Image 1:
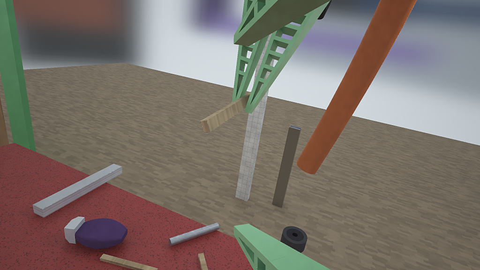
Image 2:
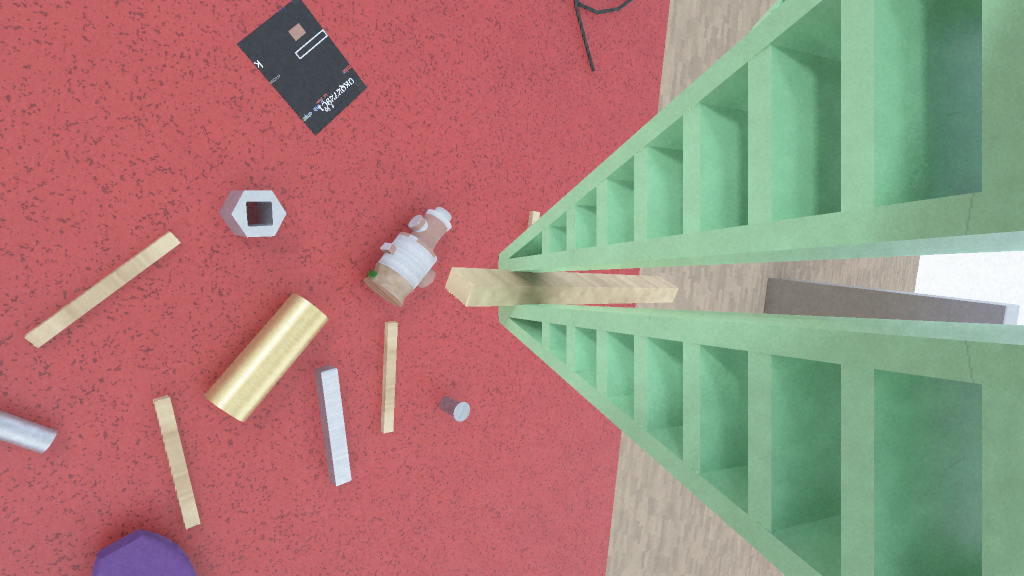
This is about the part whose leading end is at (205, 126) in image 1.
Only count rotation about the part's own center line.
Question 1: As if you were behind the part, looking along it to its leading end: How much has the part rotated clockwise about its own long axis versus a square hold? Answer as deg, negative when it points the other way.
29
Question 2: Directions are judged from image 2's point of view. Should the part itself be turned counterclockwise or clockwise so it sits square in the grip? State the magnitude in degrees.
counterclockwise, 29°
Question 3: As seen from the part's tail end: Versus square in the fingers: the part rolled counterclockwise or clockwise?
clockwise
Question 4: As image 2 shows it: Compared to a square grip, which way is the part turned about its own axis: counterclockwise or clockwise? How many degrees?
clockwise, 29°
